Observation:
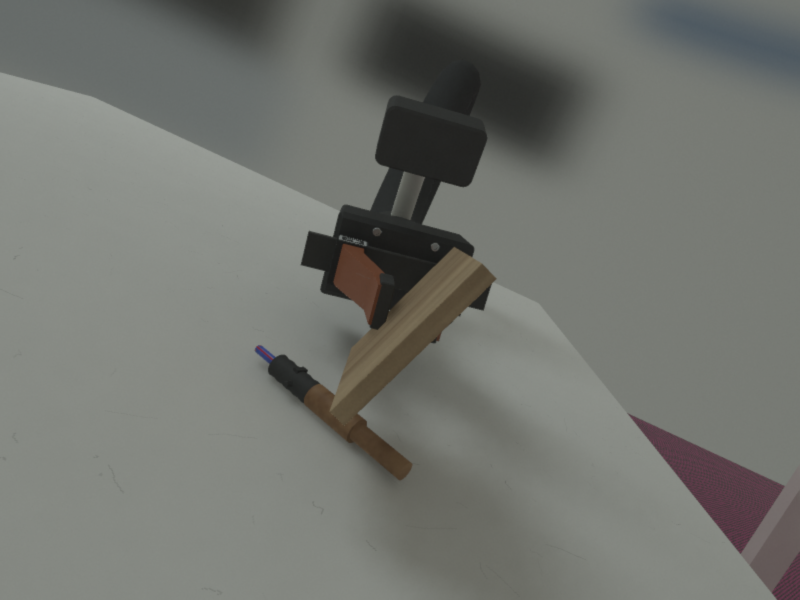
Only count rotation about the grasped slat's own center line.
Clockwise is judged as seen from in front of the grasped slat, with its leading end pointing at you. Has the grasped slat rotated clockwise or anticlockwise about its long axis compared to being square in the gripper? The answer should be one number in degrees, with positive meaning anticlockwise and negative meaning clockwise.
-30.5

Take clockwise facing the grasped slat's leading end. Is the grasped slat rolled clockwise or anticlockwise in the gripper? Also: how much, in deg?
Clockwise, 30.5°

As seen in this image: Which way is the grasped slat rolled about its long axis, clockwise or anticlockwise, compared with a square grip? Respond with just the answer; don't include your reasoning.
Clockwise
